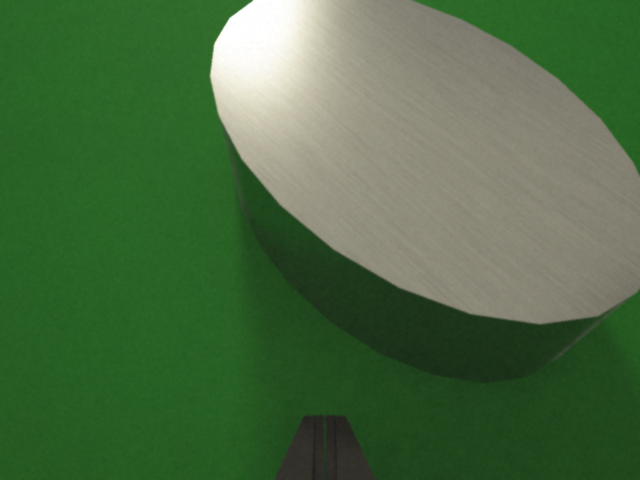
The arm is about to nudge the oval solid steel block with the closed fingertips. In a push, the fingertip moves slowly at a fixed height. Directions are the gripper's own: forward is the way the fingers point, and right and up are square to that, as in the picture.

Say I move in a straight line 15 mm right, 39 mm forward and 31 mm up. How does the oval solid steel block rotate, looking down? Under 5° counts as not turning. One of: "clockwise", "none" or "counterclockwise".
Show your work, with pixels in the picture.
The push goes from (324, 421) to (376, 239).
In the picture, it goes mostly up.
The center of mass is at (398, 169). Projected to the push's height, it's at (394, 186).
The push's line passes through the center of mass.
Pushing up, through the center of mass, slides it with almost no turn.
Answer: none
